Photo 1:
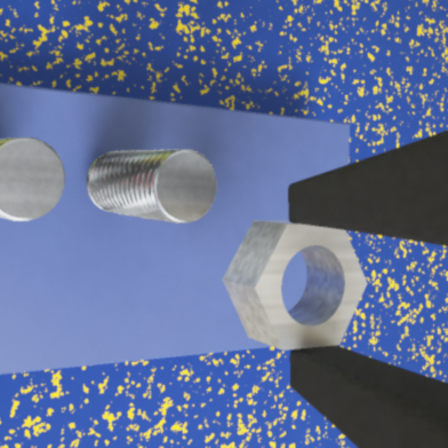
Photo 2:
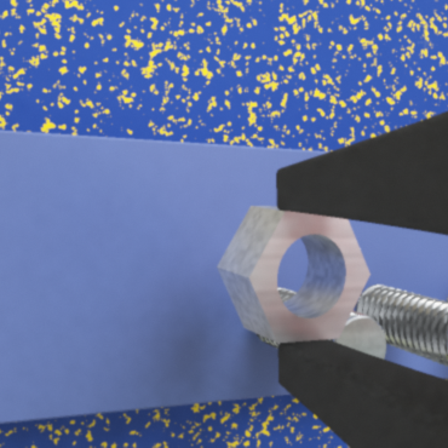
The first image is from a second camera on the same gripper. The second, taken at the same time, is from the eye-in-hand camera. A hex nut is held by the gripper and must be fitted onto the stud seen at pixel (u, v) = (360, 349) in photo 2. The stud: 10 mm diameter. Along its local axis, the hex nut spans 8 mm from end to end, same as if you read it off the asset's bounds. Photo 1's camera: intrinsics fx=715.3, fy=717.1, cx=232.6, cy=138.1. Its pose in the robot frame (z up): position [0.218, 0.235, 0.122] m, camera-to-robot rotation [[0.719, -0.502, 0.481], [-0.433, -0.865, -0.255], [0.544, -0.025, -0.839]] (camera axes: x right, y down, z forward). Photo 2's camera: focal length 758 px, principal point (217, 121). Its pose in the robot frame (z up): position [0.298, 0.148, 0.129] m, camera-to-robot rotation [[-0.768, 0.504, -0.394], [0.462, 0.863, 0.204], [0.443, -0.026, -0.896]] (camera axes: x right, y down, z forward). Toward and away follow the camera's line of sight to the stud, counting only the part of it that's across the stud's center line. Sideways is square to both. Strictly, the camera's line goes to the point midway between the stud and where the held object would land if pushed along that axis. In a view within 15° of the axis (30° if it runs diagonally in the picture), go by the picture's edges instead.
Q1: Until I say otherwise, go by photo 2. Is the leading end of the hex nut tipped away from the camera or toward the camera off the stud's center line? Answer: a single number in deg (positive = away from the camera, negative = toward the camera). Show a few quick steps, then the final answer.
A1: If it were straight, the hex nut would be seen about 32° from end-on
It's seen about 34° from end-on
Its tail end leans 34 - 32 = 2° away from the camera, so its leading end points toward the camera
So: -2

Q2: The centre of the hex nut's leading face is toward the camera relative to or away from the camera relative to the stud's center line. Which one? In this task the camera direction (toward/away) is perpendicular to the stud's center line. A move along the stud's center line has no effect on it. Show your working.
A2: Photo 2: leading end at (275, 265), stud at (360, 349)
Photo 1: leading end at (277, 277), stud at (187, 186)
Let g be the gap along the axis, d the offset away from photo 2's camera, and s the offset downward in photo 2
s ≈ -7.1 mm
In photo 2 it looks -14.0 mm out along the axis: 0.63 g + 0.77 d + 0.04 s = -14.0
In photo 1 it looks 13.6 mm out along the axis: 0.49 g - 0.83 d + 0.25 s = 13.6
Solving: g = 0.5 mm, d = -18.2 mm
So: Toward

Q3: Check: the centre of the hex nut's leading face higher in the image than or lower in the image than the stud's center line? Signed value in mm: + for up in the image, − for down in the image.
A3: 7.1
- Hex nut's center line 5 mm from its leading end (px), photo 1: (298, 282)
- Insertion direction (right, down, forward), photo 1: [-0.54, 0.03, 0.84]
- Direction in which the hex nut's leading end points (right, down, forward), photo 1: [-0.52, 0.04, 0.86]
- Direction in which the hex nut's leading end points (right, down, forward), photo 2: [-0.47, 0.01, 0.88]
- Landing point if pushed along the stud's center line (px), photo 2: (274, 265)
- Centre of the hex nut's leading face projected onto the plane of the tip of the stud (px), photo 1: (275, 276)

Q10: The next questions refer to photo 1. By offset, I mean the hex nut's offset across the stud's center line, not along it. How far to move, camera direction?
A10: 16.6 mm toward the camera.

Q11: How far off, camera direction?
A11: 16.6 mm too far from the camera.
